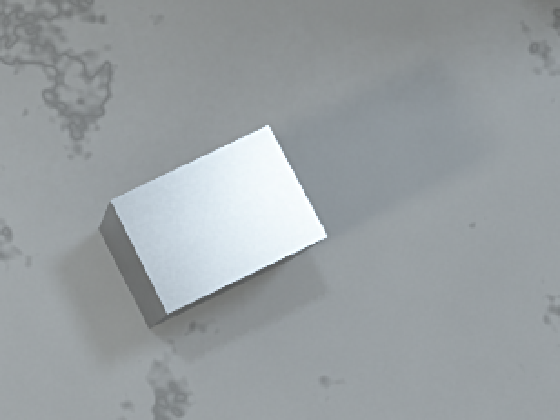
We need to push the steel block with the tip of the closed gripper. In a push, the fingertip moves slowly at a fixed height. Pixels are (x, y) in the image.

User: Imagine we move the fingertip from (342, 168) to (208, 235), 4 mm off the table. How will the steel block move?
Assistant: It slides along with almost no turn.
